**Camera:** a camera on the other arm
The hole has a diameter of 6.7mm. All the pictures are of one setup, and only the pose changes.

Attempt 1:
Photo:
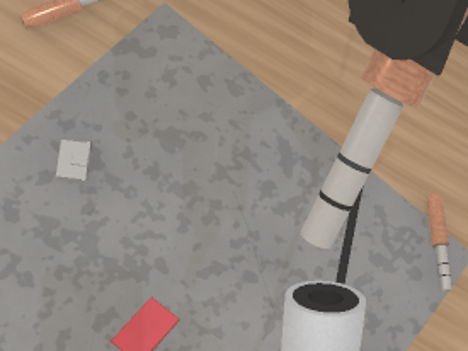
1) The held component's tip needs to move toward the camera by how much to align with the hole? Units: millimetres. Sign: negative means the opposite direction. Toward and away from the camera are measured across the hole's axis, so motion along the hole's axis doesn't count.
2.8

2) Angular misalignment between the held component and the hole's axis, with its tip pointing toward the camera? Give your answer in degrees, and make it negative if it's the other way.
1
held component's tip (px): (313, 244)

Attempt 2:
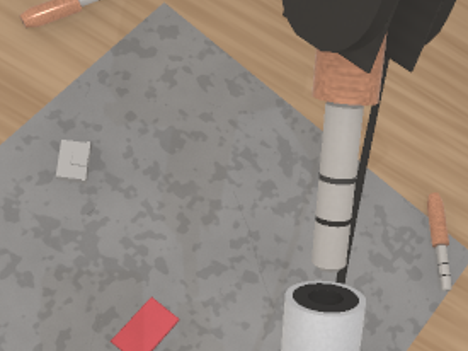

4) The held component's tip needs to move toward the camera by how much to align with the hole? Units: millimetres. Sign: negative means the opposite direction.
0.1

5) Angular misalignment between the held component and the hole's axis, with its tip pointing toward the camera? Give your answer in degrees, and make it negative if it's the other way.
0
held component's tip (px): (328, 267)

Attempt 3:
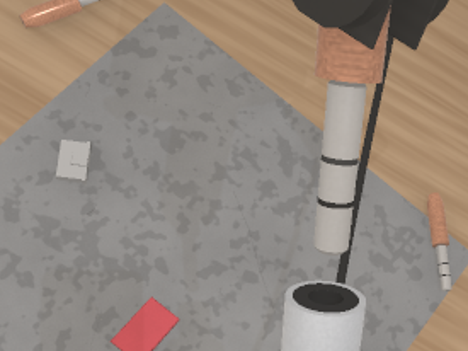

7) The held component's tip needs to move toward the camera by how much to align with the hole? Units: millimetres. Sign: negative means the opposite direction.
0.0

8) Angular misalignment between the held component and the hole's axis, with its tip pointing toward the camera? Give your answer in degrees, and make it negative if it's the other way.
0
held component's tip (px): (330, 251)

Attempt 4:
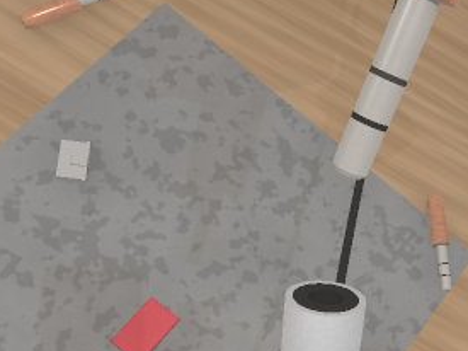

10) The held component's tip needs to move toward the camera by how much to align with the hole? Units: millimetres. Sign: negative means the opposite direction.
-1.2

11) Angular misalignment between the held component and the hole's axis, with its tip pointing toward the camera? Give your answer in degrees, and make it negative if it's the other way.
2
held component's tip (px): (347, 173)

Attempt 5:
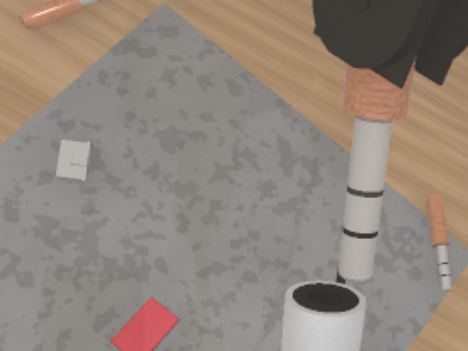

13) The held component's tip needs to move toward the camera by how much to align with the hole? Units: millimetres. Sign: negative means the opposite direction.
1.0

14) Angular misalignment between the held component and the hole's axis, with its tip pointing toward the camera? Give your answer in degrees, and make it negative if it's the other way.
0
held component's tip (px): (354, 277)

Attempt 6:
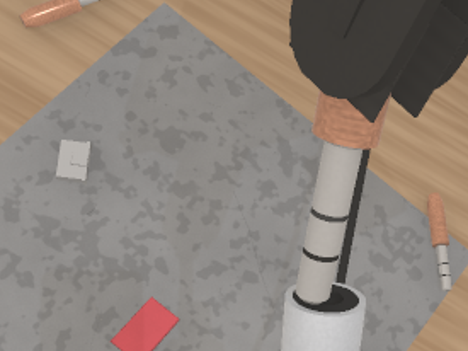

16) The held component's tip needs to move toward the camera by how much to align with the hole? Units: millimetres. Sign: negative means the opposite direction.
-3.6

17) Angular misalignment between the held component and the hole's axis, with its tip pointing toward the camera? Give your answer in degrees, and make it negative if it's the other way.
-4
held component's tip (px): (311, 297)

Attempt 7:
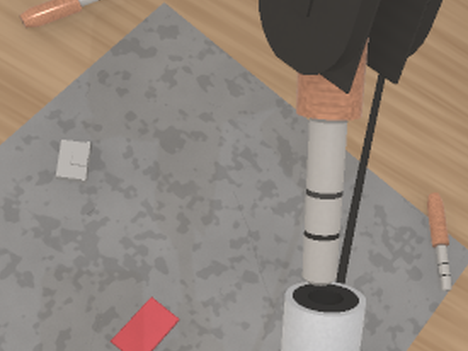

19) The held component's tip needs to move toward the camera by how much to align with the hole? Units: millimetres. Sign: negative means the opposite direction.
-0.7

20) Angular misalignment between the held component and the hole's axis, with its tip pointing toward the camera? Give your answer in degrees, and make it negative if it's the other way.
0
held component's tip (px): (319, 280)

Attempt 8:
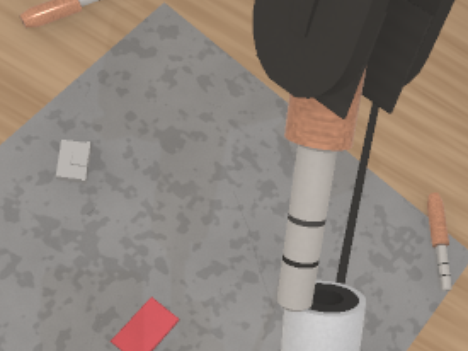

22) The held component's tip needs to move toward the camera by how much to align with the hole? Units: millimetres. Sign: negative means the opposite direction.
-5.6

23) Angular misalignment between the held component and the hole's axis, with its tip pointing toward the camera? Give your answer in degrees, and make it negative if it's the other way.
-1
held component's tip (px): (293, 306)
